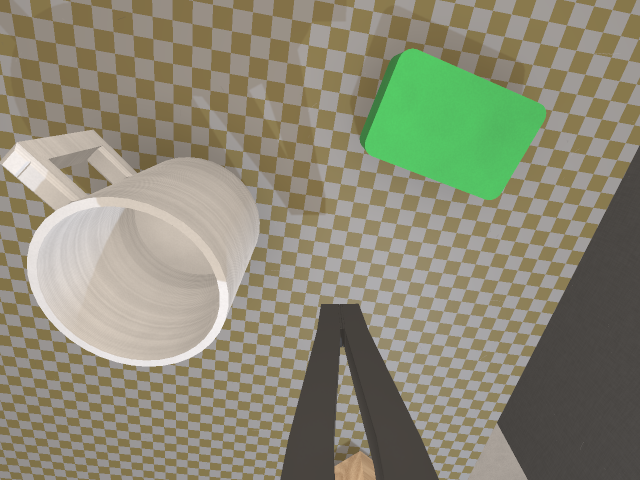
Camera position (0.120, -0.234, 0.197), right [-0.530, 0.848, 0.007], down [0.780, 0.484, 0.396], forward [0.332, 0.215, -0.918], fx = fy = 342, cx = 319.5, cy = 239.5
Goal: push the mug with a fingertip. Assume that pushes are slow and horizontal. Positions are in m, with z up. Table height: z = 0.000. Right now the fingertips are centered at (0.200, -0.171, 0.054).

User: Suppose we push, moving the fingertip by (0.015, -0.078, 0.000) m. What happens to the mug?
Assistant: It slides along with almost no turn.
